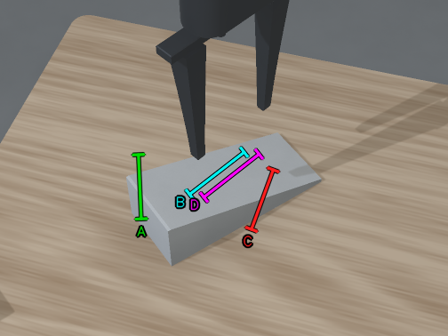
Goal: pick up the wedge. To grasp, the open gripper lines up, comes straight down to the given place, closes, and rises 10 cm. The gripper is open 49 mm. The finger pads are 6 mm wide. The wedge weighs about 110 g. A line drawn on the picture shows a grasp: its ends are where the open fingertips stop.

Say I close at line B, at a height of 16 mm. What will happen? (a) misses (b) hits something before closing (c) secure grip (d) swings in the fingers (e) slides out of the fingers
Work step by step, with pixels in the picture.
Open fingertips: [189, 194] and [244, 152]
Way in: a finger hits the wedge at [180, 183].
Answer: b
